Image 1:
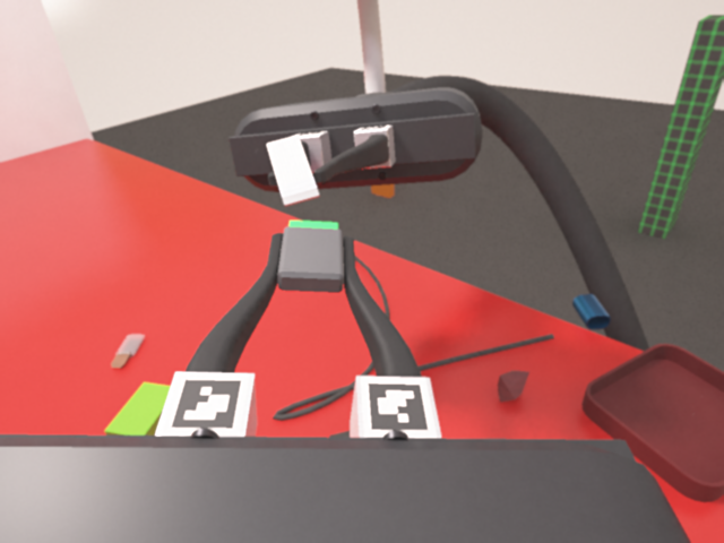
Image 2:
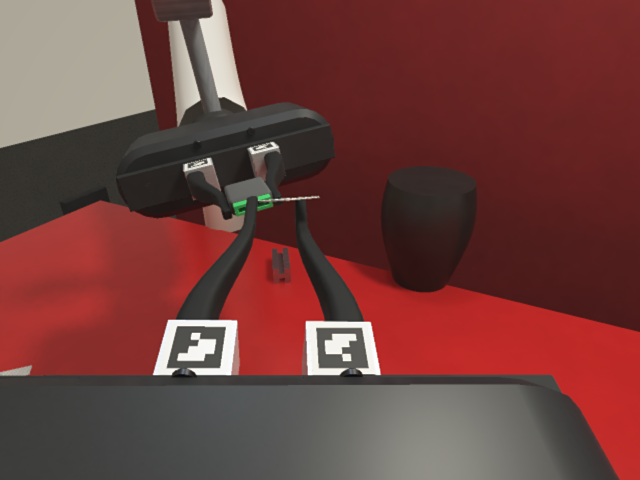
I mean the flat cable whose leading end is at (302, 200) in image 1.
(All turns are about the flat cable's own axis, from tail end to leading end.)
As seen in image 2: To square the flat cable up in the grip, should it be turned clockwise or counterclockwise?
Clockwise

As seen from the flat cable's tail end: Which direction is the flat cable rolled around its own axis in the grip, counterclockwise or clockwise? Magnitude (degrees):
Counterclockwise, 8 degrees

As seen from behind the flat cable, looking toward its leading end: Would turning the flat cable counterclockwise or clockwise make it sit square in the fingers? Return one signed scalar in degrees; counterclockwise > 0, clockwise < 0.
-8

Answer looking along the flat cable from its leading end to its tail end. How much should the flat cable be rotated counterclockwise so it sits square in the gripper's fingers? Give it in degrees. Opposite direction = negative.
8
